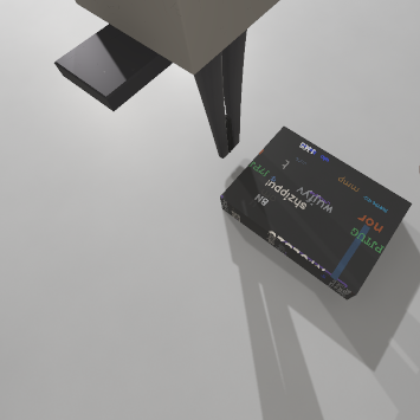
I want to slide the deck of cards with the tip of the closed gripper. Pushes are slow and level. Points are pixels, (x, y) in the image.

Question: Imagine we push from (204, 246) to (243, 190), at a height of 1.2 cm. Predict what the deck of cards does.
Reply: It slides, and turns clockwise by about 20° (seen from above).
